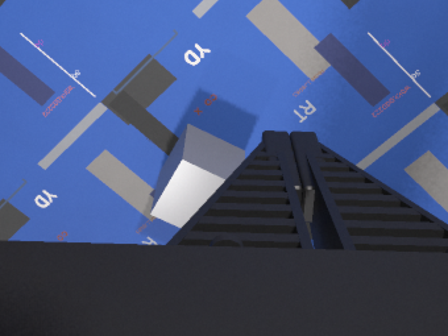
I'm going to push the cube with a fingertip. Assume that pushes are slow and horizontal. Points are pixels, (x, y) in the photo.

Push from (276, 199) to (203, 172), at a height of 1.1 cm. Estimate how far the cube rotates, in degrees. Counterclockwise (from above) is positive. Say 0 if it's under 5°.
0
